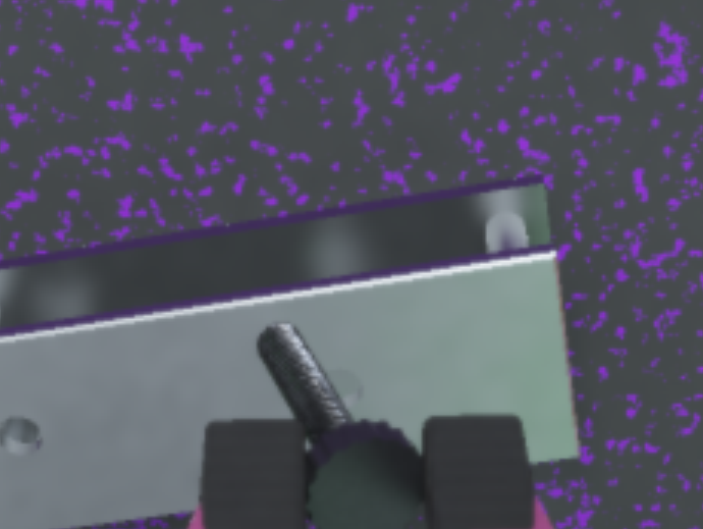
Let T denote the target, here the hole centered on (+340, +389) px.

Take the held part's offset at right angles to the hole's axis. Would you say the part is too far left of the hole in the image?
Yes

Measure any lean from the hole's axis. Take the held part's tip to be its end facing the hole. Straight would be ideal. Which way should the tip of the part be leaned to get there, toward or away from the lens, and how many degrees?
Toward the lens, 2°

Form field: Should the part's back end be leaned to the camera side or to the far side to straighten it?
The back end should be leaned 2° to the far side.

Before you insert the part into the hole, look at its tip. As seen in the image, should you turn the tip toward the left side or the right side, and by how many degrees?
The right side, 19 degrees

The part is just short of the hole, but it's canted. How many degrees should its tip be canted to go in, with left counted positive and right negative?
-19°

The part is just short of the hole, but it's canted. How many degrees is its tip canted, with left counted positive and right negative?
+19°

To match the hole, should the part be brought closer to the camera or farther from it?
Farther
